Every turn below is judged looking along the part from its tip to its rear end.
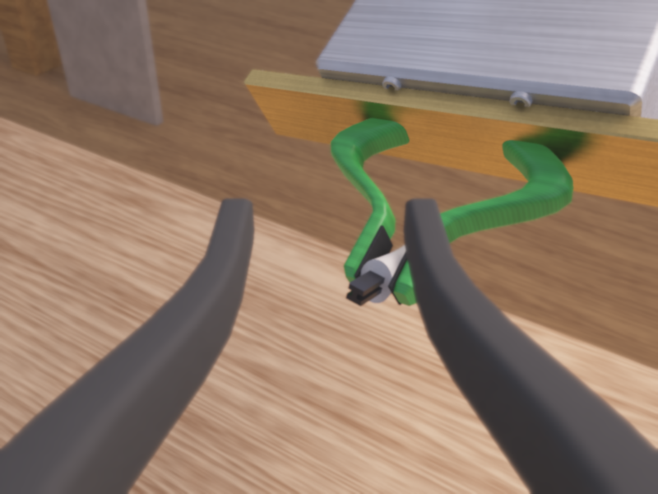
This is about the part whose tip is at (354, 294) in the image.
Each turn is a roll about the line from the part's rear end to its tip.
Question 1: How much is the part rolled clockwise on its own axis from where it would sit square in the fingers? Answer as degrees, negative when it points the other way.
+10.1

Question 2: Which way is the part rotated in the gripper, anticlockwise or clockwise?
Clockwise
